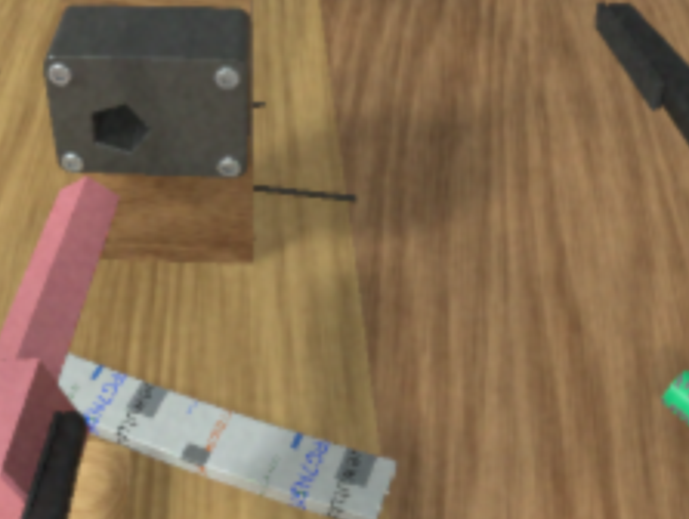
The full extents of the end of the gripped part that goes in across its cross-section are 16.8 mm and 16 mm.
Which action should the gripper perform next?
Swing the gripped part's rear end 5° right, pivoting on its tip. Roll it 19° clockwise, as seen from its rear end. Shift the gripped part 2.9 mm right. Then slide it straight in.
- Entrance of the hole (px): (118, 129)
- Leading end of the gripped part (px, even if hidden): (91, 198)
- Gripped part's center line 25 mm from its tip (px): (67, 262)
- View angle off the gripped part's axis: 45°
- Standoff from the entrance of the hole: 31.2 mm
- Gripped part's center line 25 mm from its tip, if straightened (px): (76, 263)
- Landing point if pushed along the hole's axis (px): (109, 128)
